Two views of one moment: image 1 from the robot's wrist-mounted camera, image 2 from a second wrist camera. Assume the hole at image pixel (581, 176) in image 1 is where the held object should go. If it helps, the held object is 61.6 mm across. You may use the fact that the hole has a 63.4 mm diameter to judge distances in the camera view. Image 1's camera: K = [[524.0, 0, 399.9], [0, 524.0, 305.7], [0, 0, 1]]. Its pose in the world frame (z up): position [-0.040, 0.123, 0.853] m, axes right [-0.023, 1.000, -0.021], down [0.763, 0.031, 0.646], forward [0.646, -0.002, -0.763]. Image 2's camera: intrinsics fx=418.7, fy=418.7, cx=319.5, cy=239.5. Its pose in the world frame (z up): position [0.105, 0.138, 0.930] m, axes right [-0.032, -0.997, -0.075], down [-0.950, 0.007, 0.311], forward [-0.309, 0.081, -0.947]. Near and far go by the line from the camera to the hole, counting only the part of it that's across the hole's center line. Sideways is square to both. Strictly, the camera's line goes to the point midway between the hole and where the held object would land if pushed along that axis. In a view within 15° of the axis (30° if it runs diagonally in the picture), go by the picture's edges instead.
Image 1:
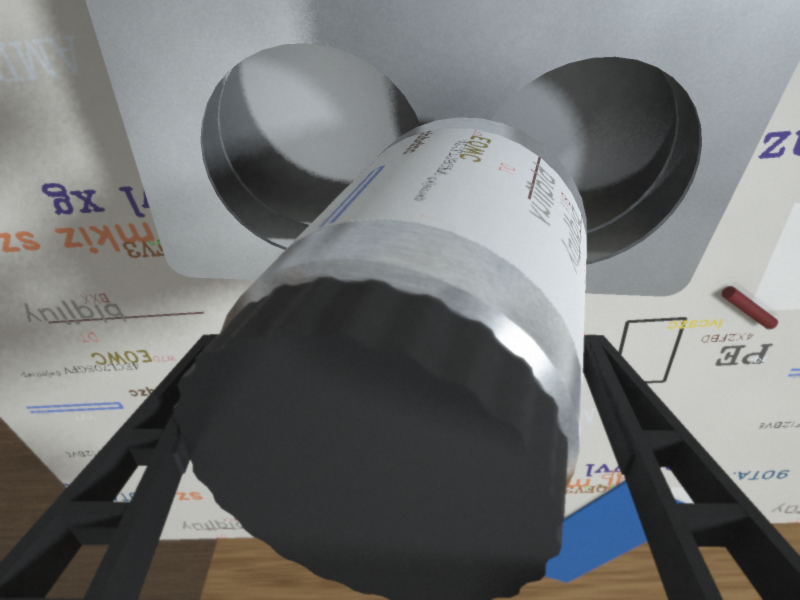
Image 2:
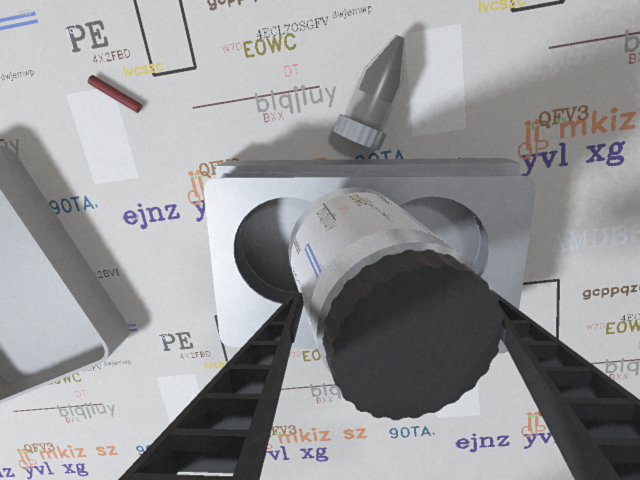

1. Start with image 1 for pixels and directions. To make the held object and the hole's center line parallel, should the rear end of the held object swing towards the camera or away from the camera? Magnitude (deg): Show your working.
Leading end at (466, 231)
50 mm back along its center line: (417, 343)
If it were straight, that would be at (485, 366)
The difference has a component of 34.1 px towards the camera
At about 3.71 px/mm, that's 34.1 / 3.71 = 9.2 mm
Its rear end leans asin(9.2 / 50) = 11° that way, so its leading end points away from the camera
Answer: away, 11°
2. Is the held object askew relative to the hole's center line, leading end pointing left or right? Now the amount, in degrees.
right, 12°
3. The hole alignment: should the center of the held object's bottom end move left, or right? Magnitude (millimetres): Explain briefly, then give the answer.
Leading end at (466, 231), hole at (581, 176)
Gap along the axis ≈ 15.8 mm
Pushed straight in, it lands at (462, 202)
Its miss has a component of 121.4 px left
Scale that way ≈ 3.6 px/mm
Offset = 121.4 / 3.6 = 33.7 mm
Answer: right, 33.7 mm
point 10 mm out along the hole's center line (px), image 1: (590, 193)
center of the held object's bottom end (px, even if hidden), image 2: (348, 246)
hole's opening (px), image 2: (289, 253)
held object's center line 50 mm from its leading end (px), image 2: (382, 294)
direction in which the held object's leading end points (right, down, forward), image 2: [-0.20, -0.37, 0.91]
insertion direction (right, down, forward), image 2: [0.07, -0.31, 0.95]
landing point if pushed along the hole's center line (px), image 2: (349, 236)
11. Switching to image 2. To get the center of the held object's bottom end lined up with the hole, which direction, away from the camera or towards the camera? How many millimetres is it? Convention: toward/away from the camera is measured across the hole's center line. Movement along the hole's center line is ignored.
away, 17.4 mm
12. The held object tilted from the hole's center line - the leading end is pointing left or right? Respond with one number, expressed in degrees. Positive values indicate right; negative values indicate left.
-16
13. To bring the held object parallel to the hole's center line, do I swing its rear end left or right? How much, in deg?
left, 16°
